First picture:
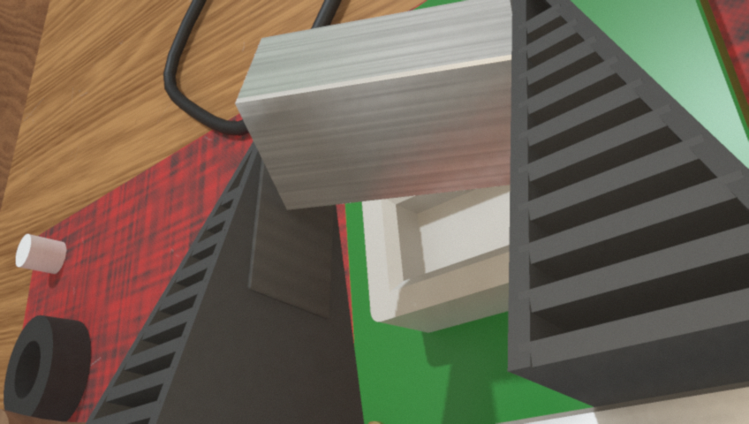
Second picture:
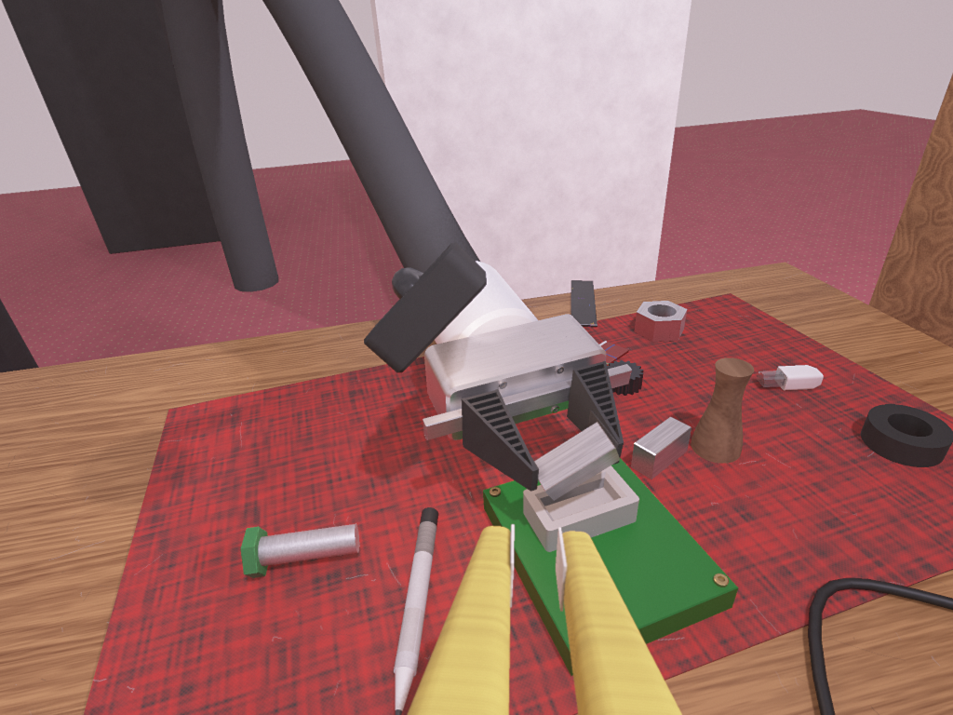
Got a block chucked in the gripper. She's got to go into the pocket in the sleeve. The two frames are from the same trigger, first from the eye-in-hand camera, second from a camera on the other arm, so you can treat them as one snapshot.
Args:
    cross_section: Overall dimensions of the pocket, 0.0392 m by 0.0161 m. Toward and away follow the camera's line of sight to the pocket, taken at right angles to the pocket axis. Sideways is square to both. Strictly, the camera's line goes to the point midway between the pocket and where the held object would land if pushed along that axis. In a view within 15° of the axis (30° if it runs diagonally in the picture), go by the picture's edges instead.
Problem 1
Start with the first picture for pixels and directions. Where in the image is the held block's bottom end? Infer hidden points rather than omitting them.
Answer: (416, 161)
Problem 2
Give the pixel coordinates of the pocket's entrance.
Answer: (478, 205)
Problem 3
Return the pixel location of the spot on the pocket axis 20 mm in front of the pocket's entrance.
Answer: (407, 169)
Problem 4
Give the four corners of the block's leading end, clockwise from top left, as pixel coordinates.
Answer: (305, 145), (544, 112), (554, 182), (287, 211)
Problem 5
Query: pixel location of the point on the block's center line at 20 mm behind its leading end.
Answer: (386, 46)
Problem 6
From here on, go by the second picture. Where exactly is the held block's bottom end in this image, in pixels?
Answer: (578, 467)
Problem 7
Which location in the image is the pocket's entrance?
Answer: (580, 495)
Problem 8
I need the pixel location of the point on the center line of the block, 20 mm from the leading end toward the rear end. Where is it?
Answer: (571, 456)
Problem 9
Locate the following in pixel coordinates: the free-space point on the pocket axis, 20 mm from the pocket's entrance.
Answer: (582, 466)
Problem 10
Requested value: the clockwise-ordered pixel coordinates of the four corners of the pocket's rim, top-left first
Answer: (539, 495), (604, 475), (621, 494), (553, 517)
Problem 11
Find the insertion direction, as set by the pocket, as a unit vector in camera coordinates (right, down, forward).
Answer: [0.06, 0.85, 0.53]
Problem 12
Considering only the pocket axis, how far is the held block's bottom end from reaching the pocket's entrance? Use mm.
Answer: 20.4 mm
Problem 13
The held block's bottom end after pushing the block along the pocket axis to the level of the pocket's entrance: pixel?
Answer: (576, 496)
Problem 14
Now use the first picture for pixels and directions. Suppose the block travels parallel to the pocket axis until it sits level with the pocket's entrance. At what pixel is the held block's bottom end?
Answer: (489, 199)
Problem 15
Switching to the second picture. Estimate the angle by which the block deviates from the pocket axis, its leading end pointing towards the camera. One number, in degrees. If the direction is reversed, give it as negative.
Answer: -33
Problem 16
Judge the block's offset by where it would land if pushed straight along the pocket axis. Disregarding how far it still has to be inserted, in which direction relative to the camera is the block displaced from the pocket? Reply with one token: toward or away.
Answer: toward
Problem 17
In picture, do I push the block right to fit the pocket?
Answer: Yes
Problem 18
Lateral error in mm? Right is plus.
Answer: -1.7 mm
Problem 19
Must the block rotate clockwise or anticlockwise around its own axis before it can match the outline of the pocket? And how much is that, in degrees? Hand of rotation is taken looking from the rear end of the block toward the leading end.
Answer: 0°
